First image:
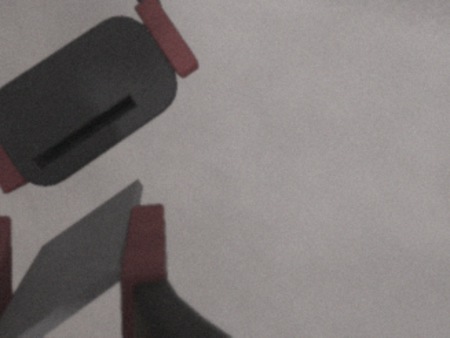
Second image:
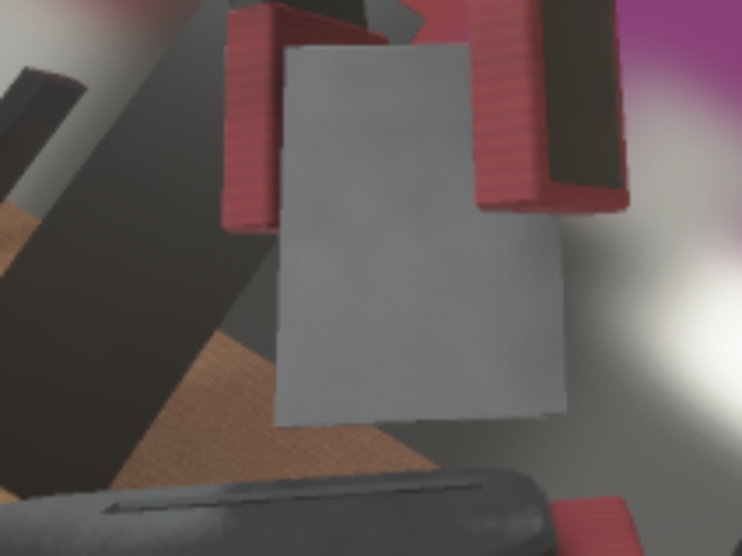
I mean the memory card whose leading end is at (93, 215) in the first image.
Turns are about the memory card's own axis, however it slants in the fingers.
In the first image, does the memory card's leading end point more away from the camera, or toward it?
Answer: Away

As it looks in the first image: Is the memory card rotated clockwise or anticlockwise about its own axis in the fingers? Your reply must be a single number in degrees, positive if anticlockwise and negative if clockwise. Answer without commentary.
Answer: 31.6

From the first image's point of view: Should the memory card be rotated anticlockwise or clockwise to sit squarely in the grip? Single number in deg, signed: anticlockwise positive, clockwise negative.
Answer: -31.6
